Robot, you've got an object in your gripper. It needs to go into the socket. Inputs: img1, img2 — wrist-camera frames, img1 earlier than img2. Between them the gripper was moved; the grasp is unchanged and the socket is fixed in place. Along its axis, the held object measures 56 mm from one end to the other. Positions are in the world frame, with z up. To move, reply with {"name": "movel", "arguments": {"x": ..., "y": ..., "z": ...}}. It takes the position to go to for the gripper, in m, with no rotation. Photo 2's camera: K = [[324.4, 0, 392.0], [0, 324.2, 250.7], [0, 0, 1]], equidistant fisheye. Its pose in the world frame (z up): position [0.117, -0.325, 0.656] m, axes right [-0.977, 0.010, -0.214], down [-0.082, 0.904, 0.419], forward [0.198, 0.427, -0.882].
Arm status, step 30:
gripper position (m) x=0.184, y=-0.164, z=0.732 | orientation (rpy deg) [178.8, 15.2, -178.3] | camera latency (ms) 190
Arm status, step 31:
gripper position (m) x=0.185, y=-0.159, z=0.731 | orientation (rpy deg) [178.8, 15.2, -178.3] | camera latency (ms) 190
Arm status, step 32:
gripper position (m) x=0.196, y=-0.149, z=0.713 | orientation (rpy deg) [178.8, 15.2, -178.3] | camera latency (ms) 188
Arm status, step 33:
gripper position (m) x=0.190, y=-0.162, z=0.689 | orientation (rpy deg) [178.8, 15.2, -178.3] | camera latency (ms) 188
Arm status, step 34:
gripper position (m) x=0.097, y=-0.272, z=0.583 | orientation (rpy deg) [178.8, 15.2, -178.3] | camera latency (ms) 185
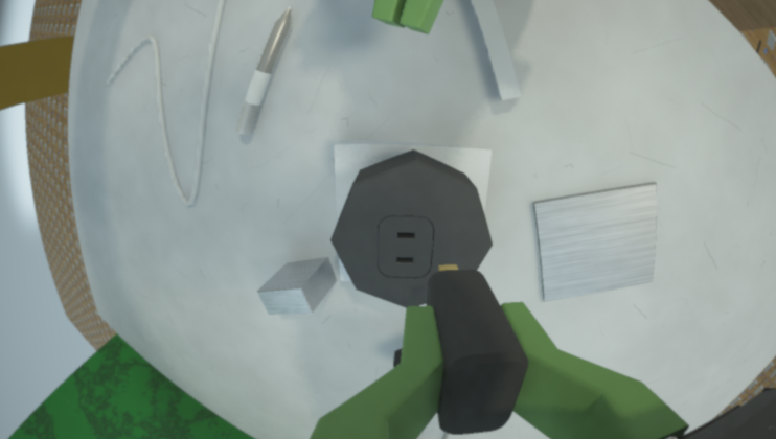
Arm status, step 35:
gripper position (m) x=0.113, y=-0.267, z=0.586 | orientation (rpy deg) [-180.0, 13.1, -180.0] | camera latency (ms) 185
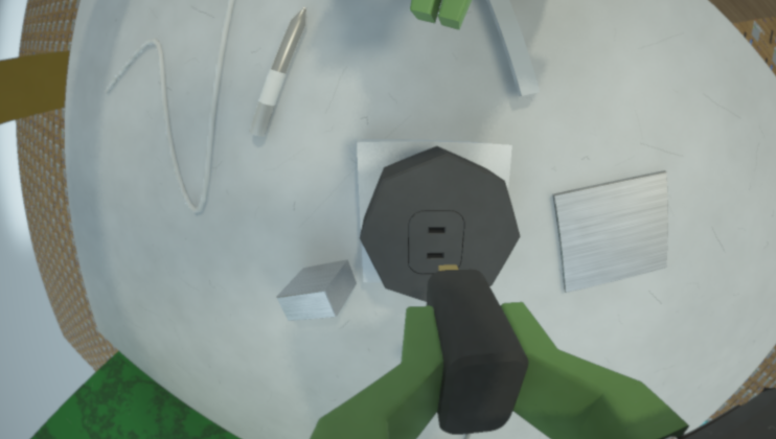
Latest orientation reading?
[-180.0, 13.1, -180.0]
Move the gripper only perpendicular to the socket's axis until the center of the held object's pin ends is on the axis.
{"name": "movel", "arguments": {"x": 0.112, "y": -0.267, "z": 0.586}}
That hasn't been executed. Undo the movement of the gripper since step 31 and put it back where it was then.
{"name": "movel", "arguments": {"x": 0.185, "y": -0.159, "z": 0.731}}
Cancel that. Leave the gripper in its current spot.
{"name": "movel", "arguments": {"x": 0.113, "y": -0.267, "z": 0.586}}
